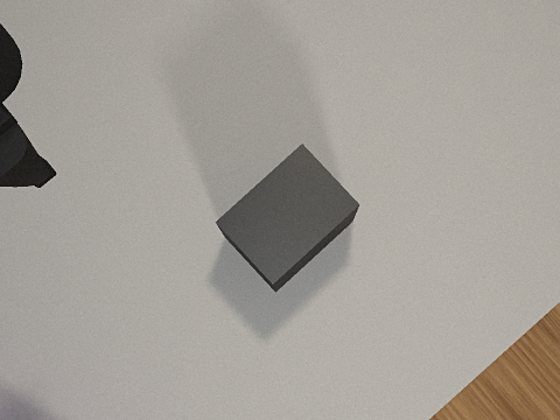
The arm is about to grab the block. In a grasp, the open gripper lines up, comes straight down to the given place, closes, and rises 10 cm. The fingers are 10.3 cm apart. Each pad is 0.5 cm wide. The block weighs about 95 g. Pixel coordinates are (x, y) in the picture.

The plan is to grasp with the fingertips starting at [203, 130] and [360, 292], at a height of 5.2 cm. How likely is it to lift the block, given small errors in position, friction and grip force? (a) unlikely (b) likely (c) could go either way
c
